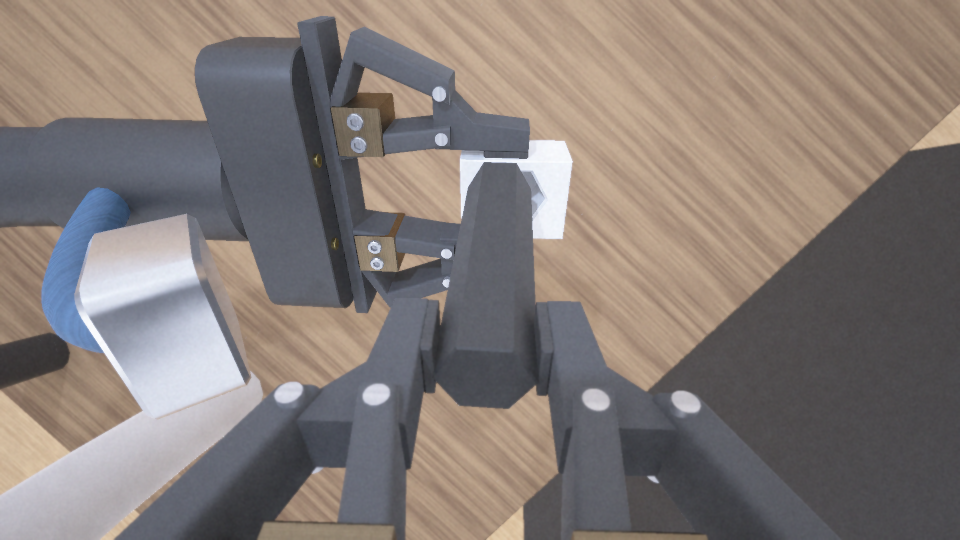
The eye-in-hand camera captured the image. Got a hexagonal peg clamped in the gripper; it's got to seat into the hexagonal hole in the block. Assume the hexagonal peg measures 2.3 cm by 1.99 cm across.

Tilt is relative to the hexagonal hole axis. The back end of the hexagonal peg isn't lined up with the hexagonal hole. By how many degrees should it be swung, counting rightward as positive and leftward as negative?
+3°

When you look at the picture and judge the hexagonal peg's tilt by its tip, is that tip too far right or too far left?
The tip is too far right.

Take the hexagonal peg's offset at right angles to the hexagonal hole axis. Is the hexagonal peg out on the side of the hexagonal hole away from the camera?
No

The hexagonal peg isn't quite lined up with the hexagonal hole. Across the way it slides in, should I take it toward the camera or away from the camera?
away

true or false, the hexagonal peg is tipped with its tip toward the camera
true

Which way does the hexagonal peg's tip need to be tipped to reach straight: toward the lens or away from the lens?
Away from the lens, by 3°.
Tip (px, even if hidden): [499, 187]
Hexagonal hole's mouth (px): [513, 199]
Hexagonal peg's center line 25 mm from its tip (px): [496, 224]
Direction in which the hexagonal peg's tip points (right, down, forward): [0.07, -0.62, 0.78]
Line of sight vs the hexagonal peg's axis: 28°
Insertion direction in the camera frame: [0.03, -0.57, 0.82]
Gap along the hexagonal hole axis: 2.2 mm
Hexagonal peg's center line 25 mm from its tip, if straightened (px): [500, 220]
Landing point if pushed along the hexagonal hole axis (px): [499, 185]
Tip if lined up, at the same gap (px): [513, 201]
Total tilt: 4°
